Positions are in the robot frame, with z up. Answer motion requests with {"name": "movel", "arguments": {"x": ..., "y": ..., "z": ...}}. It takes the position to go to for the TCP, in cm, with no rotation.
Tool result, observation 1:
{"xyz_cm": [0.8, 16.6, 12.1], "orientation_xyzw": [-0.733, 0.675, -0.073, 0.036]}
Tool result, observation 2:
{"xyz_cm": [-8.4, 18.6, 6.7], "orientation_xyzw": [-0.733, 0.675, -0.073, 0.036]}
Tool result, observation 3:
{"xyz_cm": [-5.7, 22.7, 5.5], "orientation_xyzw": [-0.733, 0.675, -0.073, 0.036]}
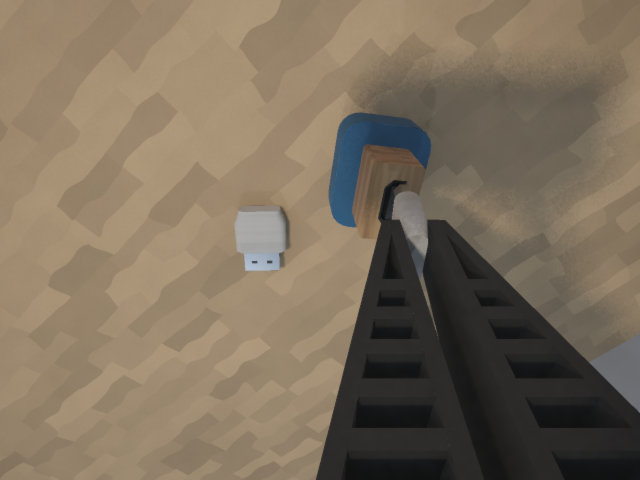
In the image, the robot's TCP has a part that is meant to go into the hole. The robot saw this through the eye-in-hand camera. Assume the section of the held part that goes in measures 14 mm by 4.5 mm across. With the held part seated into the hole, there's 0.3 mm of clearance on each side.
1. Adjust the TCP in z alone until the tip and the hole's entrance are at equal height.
{"name": "movel", "arguments": {"x": -5.7, "y": 22.7, "z": 5.4}}
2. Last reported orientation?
[-0.733, 0.675, -0.073, 0.036]
